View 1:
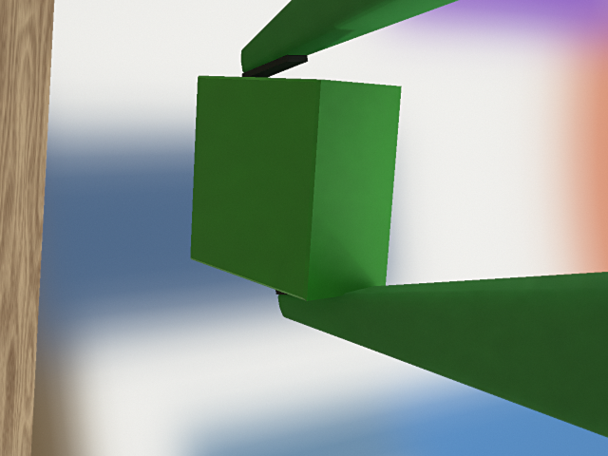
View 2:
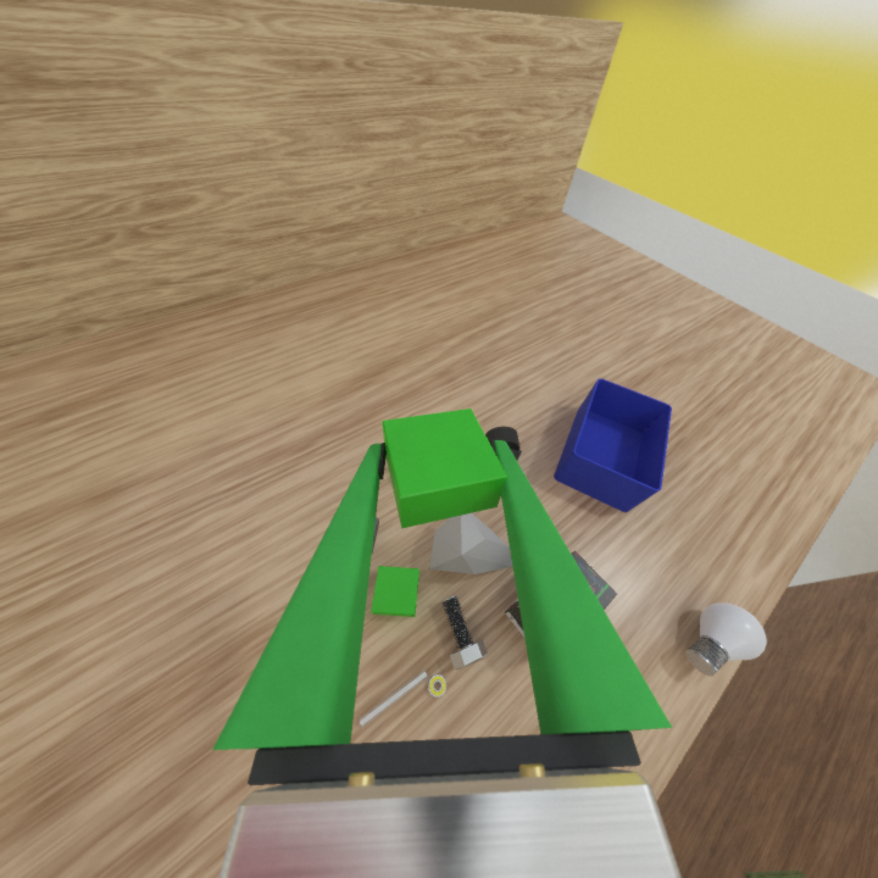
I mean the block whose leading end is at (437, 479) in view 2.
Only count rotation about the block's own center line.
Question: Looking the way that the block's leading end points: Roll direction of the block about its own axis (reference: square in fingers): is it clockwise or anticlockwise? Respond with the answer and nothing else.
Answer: Anticlockwise
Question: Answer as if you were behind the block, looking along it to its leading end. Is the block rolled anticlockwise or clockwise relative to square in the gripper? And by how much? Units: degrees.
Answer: Anticlockwise, 14°
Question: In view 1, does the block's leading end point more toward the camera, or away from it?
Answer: Toward
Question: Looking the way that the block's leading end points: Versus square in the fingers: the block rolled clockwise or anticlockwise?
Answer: Anticlockwise
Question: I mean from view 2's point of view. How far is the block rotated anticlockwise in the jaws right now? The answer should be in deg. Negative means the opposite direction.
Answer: 14
